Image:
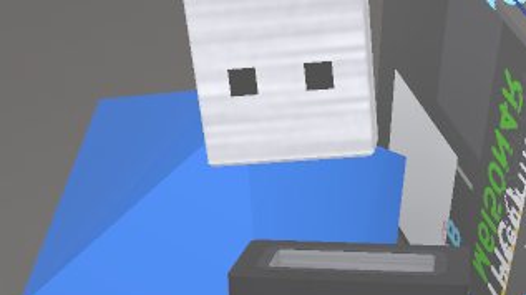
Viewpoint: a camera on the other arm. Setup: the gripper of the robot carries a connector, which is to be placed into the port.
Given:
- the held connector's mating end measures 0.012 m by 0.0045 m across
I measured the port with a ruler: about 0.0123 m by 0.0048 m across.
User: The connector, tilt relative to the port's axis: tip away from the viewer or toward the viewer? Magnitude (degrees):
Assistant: away, 3 deg
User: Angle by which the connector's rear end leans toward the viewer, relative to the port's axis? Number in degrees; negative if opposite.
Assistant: +3
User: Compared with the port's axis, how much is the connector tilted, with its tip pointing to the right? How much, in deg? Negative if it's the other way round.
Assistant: +6
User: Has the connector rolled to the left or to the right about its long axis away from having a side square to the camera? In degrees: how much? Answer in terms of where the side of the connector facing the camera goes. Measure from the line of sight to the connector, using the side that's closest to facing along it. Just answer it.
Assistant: left, 9 deg
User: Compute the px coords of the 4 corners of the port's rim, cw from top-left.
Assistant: [278, 249], [435, 254], [433, 273], [267, 267]
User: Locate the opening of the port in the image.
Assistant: [353, 260]
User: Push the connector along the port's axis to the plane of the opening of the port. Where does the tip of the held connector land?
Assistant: [295, 258]
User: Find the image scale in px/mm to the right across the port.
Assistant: 13.2
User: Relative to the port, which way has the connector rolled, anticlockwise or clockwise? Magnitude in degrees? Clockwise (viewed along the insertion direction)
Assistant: anticlockwise, 1 deg
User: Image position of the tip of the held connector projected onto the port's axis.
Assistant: [354, 155]
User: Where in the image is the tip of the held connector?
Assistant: [294, 153]
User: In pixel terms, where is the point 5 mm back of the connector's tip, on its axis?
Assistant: [286, 82]
